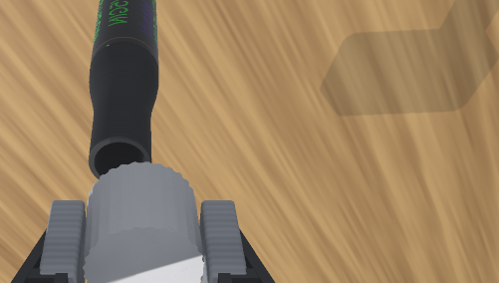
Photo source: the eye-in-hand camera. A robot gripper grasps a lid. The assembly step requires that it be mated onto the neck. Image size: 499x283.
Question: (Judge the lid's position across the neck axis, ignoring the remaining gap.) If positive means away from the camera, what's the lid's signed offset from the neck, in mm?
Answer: -2.7 mm

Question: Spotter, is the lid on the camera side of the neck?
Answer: Yes

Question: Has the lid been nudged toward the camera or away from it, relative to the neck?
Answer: Toward it

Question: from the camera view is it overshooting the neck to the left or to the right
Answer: to the right

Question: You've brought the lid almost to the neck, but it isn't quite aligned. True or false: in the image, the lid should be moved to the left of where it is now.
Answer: True

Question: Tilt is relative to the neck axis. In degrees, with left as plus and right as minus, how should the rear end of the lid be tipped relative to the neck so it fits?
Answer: +2°
